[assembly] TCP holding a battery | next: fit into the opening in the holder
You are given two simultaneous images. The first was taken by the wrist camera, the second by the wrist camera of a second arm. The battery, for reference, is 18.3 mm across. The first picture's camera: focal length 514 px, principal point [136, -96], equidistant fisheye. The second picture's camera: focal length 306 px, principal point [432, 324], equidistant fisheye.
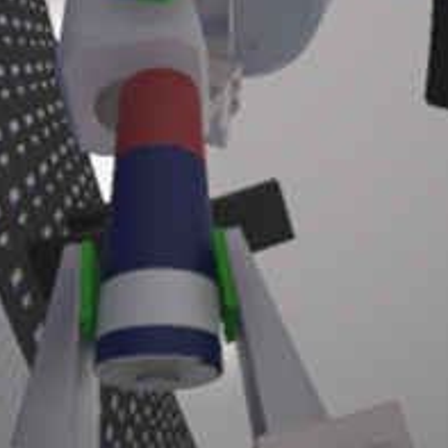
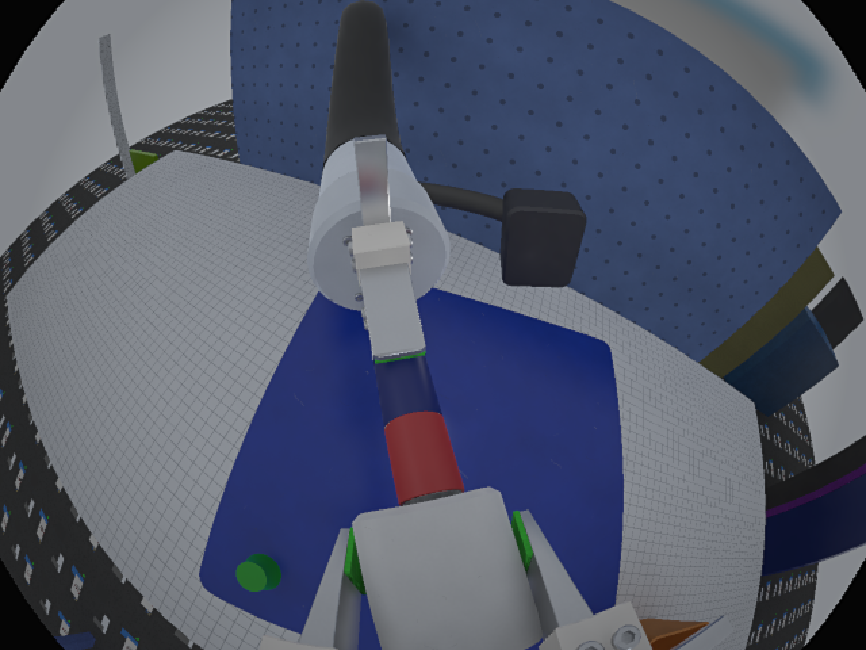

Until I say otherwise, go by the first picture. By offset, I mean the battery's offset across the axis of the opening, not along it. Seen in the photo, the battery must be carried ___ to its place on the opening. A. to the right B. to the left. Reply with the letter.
B
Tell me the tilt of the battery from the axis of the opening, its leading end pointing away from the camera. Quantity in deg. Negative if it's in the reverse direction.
-0.3
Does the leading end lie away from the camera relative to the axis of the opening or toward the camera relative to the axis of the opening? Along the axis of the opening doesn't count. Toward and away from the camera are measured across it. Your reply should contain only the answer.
Toward
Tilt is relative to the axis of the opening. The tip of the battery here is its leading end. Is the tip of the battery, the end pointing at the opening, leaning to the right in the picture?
Yes
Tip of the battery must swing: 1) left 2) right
1
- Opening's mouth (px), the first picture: [133, 111]
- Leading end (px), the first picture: [159, 97]
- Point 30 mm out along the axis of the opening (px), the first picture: [139, 212]
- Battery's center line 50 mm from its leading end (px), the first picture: [159, 293]
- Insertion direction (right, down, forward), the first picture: [-0.04, -0.33, 0.94]
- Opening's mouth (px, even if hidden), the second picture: [417, 508]
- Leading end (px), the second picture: [432, 499]
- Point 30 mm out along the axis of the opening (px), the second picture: [397, 417]
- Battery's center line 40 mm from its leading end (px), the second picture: [404, 381]
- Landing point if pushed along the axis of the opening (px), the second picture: [433, 503]
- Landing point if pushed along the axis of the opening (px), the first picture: [159, 94]
